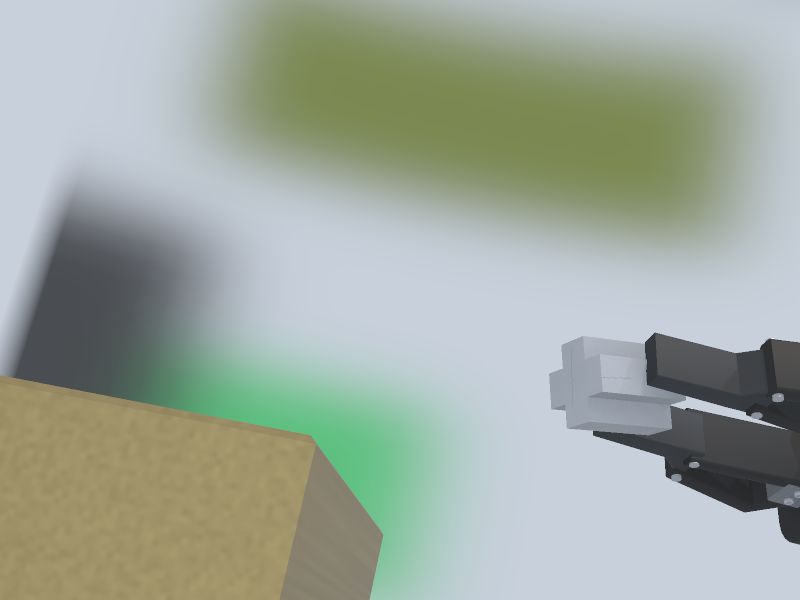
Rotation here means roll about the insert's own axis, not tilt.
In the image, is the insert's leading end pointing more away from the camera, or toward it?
Toward
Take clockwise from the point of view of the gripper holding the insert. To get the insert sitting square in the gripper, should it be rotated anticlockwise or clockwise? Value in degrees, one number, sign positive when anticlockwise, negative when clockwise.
-16
